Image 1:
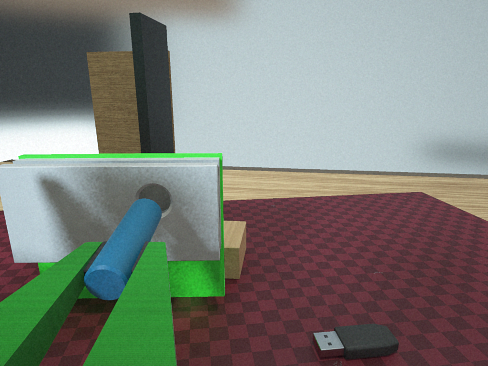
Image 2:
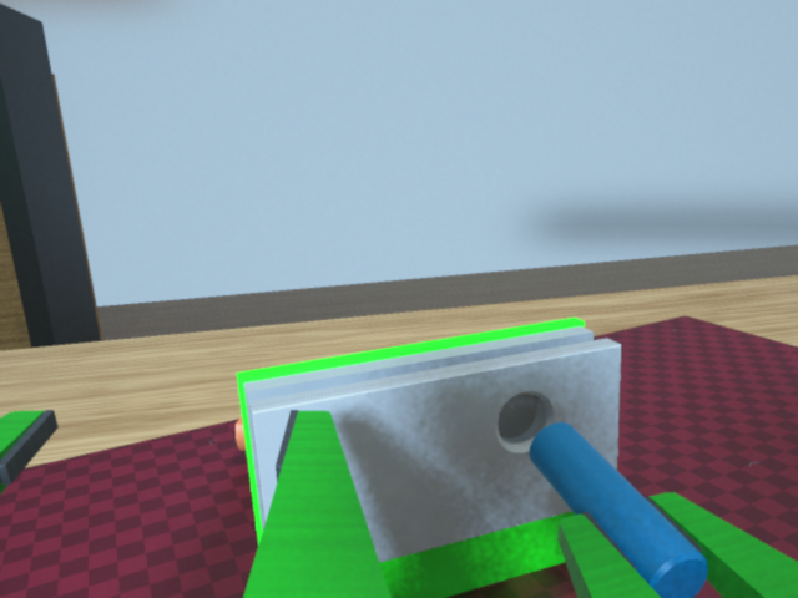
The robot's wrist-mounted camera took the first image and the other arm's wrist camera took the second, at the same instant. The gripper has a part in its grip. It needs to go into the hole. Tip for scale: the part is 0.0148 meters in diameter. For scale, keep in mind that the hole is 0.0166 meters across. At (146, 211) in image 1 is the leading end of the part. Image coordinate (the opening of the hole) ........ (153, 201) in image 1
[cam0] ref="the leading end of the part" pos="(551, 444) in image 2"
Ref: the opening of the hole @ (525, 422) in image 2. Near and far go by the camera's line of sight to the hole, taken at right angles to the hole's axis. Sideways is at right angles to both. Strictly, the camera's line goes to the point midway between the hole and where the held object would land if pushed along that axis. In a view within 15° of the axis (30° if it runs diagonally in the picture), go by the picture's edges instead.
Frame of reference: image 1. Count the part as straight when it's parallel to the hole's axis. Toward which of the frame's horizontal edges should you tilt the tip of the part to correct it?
Toward the bottom edge
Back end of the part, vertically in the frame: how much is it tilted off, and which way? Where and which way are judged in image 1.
8°, down
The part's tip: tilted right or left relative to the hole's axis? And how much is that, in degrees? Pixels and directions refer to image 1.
Right, 1 degree
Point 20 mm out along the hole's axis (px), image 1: (143, 215)
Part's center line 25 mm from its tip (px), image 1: (130, 241)
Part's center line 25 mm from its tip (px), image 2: (605, 502)
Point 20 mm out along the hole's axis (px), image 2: (563, 452)
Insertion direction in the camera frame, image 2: [-0.32, -0.22, 0.92]
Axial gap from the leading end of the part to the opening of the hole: 14.4 mm
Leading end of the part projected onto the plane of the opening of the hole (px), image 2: (525, 422)
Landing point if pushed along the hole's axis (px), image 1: (153, 201)
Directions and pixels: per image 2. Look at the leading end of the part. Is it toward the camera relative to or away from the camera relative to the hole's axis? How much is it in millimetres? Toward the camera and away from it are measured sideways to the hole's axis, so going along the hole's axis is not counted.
Away, 0.1 mm
